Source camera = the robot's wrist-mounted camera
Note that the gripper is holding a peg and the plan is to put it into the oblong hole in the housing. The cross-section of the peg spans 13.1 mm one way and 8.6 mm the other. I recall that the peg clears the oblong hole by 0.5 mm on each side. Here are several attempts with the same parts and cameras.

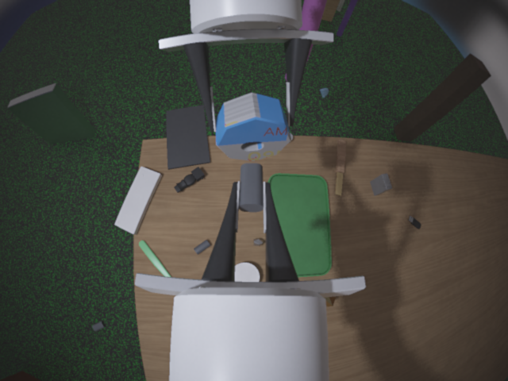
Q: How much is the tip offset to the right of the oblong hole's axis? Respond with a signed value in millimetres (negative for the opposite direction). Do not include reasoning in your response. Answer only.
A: -2.0

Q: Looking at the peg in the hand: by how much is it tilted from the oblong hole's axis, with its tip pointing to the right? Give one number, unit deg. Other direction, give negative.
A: 5.8

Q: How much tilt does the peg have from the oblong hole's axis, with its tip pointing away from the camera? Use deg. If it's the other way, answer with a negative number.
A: 11.8
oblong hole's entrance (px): (252, 146)
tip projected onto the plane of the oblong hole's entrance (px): (249, 146)
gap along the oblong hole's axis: 14.9 mm

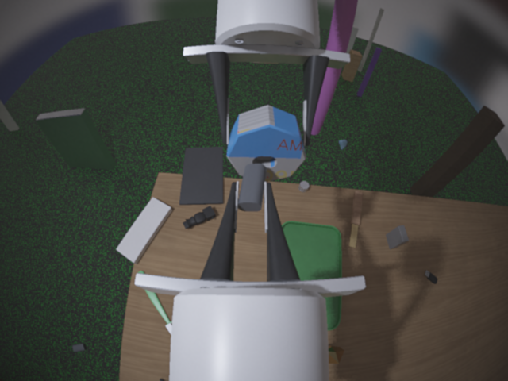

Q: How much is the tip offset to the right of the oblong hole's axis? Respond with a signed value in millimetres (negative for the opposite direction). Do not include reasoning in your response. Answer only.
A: -5.4

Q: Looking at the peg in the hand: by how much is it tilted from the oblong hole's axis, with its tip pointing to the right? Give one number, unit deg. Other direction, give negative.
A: 7.1

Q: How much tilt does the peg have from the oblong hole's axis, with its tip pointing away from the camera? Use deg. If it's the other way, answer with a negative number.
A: 0.3
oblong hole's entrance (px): (264, 162)
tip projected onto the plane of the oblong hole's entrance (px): (255, 166)
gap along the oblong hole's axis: 2.0 mm

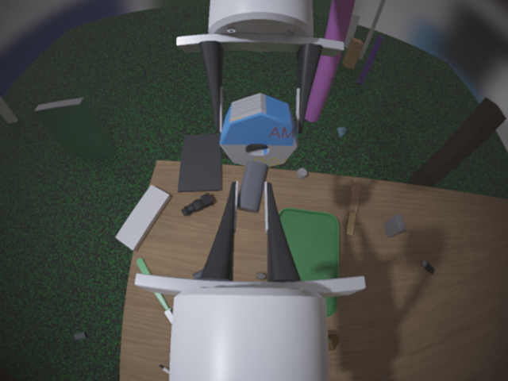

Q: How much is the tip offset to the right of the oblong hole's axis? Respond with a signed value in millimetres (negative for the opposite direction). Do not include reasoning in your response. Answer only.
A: 0.2

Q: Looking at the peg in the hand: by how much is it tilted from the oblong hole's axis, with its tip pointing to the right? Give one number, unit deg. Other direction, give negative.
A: 12.8

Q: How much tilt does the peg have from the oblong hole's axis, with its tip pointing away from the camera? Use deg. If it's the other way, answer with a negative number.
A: -16.2
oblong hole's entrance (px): (257, 149)
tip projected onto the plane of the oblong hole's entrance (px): (257, 153)
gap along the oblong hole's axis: 9.2 mm

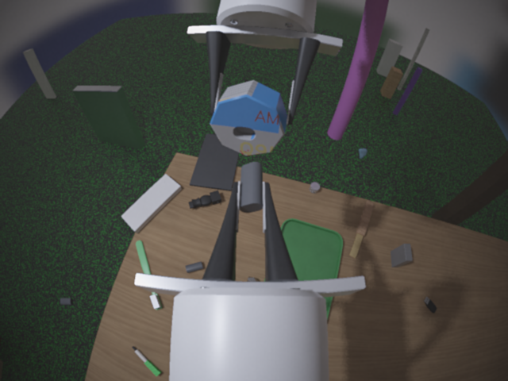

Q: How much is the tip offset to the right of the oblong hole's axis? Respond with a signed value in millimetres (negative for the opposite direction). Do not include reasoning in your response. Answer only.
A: 10.9

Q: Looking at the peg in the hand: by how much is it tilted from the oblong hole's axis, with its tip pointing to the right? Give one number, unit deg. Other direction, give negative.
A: -11.9

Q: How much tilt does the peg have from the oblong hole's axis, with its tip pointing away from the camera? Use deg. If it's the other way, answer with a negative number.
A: -1.0
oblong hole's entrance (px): (244, 133)
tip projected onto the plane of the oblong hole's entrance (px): (257, 149)
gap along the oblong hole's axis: 16.8 mm

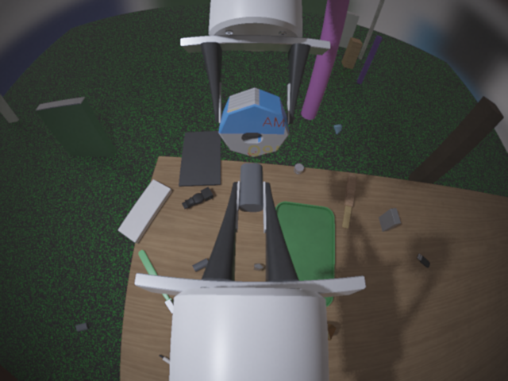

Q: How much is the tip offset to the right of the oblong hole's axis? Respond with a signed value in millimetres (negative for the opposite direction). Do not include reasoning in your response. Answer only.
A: 0.0

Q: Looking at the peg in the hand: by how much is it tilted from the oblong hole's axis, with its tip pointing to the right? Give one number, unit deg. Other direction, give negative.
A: 0.0

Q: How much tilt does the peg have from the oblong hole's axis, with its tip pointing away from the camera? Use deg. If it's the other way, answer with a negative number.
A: 0.0
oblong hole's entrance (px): (252, 138)
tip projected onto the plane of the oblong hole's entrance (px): (252, 138)
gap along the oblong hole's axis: 25.8 mm

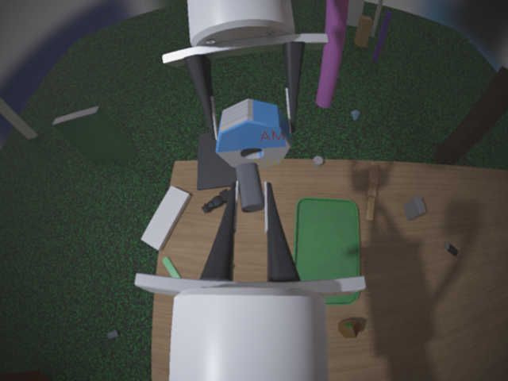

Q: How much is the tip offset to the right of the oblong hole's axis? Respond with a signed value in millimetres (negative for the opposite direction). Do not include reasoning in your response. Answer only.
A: -3.0

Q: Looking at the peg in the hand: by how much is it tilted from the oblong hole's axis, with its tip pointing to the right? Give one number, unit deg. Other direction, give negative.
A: -8.7

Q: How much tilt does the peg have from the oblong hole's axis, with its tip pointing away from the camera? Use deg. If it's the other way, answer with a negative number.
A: 1.2
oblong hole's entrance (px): (251, 153)
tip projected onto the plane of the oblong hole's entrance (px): (247, 153)
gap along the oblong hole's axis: 10.4 mm

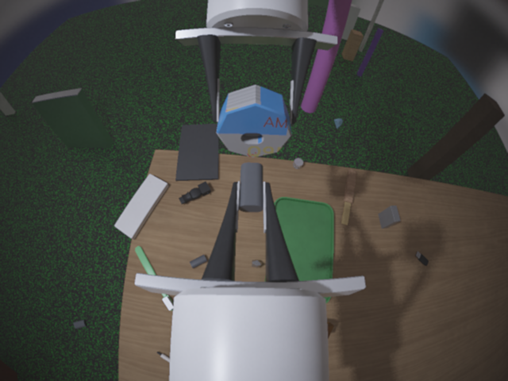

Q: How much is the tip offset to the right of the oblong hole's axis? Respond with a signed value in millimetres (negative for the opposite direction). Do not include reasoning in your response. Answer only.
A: 0.1

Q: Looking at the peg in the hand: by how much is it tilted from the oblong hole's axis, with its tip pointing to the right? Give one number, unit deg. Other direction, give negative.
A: 0.4

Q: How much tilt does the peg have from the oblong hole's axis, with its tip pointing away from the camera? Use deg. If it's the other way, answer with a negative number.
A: -0.8
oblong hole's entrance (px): (252, 138)
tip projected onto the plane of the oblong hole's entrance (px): (252, 143)
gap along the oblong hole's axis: 18.6 mm

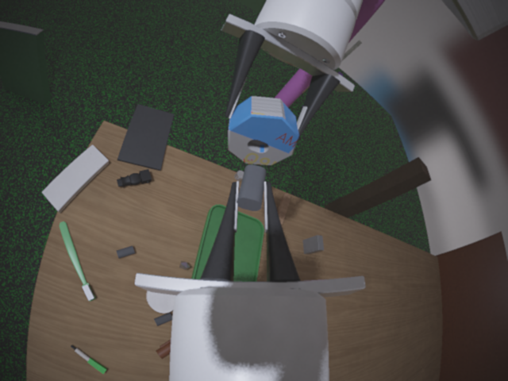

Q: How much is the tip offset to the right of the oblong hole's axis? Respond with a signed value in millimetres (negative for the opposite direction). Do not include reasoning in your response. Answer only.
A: -1.7

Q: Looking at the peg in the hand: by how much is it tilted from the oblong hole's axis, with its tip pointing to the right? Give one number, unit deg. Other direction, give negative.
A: 6.9

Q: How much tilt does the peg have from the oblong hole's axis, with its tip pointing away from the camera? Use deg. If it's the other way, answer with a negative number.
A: 12.4
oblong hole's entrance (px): (258, 146)
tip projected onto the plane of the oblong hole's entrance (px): (255, 149)
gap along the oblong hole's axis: 17.7 mm
